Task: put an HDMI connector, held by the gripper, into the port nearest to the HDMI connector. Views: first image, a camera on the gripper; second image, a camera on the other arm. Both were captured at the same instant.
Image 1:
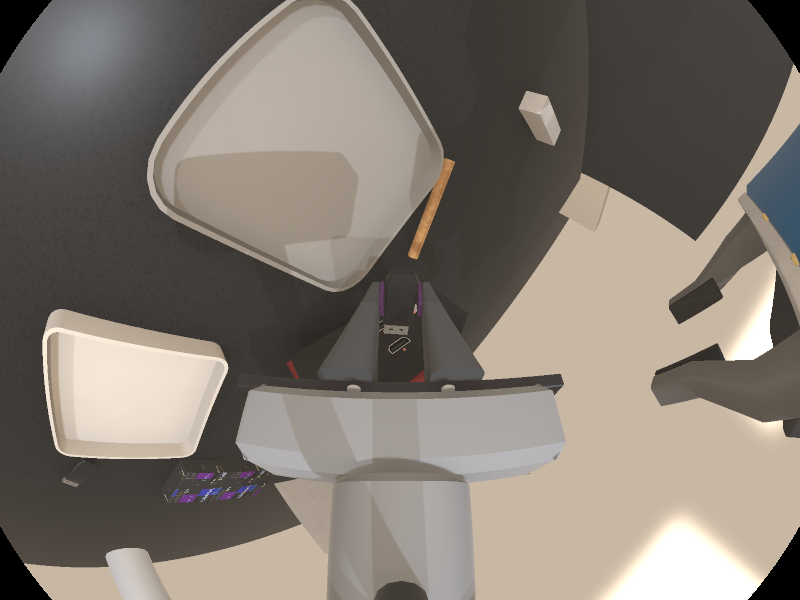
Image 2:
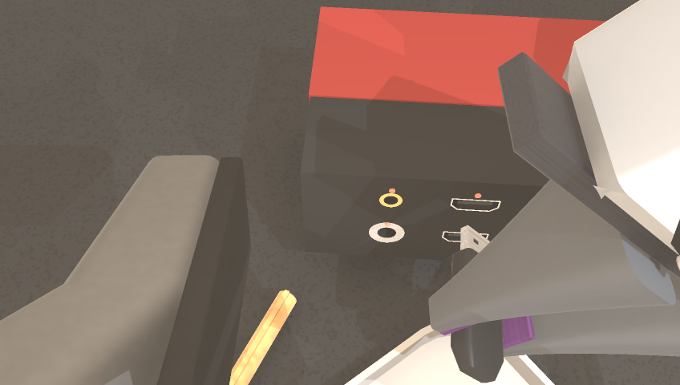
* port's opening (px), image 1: (398, 344)
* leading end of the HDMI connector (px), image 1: (395, 331)
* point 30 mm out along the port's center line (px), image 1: (401, 311)
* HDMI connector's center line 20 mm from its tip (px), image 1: (398, 307)
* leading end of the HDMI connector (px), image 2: (476, 237)
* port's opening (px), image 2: (474, 205)
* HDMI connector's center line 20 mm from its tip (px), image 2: (476, 293)
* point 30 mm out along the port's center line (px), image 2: (481, 288)
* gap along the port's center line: 10.2 mm
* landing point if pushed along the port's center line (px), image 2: (473, 210)
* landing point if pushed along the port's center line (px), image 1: (394, 341)
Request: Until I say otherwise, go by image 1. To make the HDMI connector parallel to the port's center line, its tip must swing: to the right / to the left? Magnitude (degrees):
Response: right, 3°
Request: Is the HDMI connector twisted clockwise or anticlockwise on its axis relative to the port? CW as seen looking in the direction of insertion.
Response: clockwise
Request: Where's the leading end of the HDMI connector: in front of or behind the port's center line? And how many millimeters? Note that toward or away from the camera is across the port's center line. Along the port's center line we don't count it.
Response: behind, 2.0 mm
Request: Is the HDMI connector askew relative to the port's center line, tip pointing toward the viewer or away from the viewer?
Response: toward
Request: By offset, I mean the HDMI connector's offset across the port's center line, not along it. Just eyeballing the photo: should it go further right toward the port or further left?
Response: It should go further right.
